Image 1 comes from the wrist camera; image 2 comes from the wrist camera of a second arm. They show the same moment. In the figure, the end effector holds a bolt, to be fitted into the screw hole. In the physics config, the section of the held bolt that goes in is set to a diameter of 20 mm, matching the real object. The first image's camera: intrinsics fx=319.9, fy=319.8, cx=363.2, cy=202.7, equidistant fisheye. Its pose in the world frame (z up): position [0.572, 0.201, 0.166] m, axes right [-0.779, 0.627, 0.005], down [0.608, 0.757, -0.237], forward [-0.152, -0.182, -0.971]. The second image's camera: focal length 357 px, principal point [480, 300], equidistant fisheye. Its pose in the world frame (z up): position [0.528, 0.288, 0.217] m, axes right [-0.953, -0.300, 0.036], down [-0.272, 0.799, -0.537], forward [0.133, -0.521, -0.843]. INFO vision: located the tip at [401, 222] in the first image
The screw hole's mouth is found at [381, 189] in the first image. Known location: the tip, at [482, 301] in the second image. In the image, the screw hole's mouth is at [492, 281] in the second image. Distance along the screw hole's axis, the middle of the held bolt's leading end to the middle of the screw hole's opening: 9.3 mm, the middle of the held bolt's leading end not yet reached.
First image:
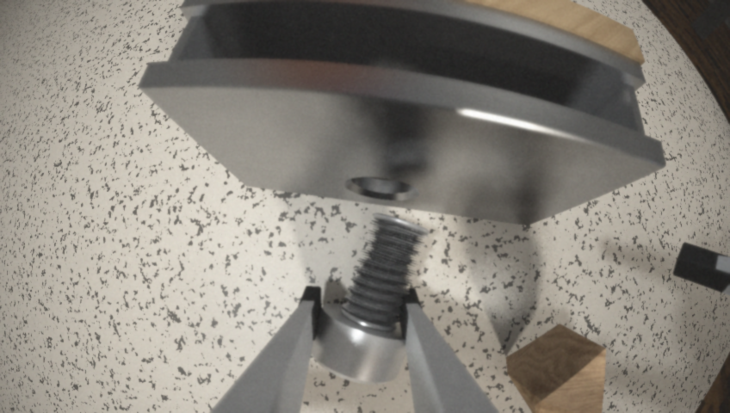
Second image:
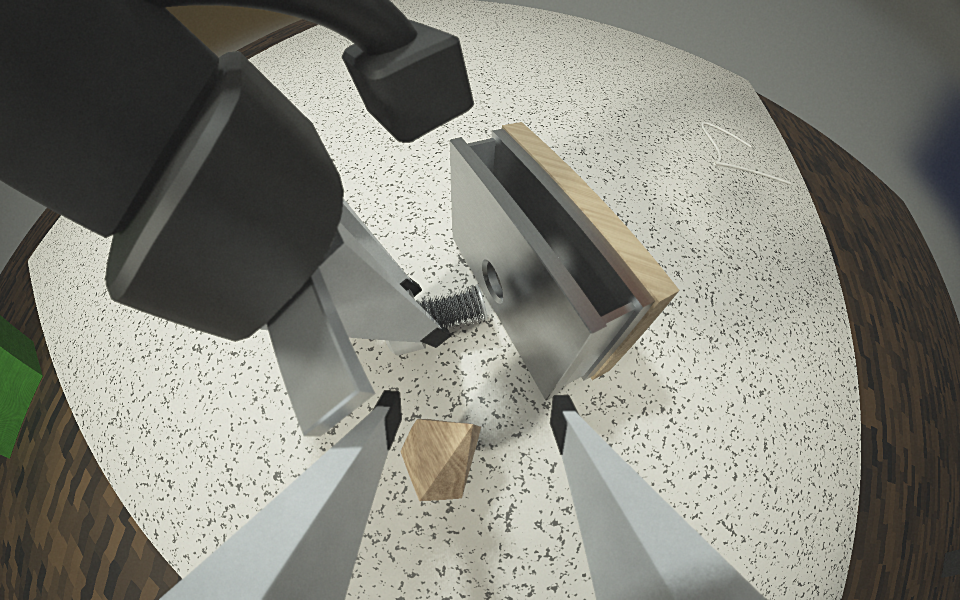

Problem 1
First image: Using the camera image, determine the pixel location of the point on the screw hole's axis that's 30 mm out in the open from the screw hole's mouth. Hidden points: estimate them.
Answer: [368, 282]

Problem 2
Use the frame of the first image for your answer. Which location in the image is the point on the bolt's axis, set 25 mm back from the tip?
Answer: [377, 295]

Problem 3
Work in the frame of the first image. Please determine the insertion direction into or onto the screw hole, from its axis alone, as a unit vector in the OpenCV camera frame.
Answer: [0.14, -0.96, 0.24]

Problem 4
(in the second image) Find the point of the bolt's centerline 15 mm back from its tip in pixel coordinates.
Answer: [453, 309]

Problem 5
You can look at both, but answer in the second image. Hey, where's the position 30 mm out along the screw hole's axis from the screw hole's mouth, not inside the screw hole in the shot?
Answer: [438, 301]

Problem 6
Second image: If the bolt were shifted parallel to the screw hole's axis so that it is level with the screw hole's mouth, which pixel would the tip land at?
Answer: [498, 295]

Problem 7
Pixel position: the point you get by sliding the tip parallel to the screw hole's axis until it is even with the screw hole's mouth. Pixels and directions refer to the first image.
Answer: [404, 194]

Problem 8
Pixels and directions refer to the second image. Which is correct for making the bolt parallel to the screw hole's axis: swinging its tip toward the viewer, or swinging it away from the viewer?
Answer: Away

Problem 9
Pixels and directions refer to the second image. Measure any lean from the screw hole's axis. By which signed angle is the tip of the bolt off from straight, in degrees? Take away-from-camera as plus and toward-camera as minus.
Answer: -11°

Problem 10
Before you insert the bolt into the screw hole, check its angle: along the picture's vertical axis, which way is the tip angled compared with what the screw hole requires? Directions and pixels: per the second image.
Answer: Down

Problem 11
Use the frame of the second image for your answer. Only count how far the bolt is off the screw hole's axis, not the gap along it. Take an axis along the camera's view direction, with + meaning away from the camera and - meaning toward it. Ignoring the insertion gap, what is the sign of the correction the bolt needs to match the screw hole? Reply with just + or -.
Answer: +

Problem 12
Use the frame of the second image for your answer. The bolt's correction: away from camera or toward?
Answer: Away from the camera.

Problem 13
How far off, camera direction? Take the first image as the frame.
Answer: 2 mm too far from the camera.

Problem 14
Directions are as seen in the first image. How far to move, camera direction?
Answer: 2 mm toward the camera.

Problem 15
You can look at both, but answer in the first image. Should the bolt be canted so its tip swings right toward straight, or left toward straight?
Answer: Left

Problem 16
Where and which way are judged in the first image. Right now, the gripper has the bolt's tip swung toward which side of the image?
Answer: Right

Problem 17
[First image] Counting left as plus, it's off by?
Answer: -8 mm

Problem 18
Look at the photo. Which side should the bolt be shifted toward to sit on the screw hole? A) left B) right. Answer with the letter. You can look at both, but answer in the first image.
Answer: A
